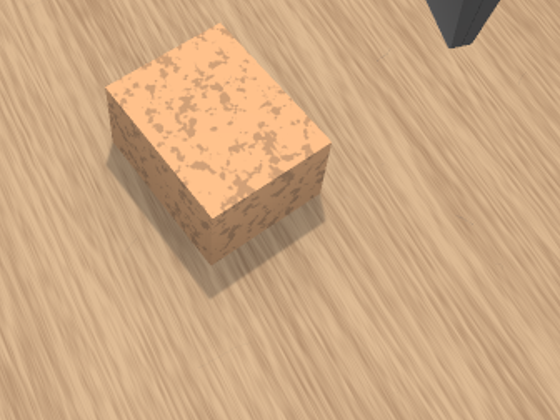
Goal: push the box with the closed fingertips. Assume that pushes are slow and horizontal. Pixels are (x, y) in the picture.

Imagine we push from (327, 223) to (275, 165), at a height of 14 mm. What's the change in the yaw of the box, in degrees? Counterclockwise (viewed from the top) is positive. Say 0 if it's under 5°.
11
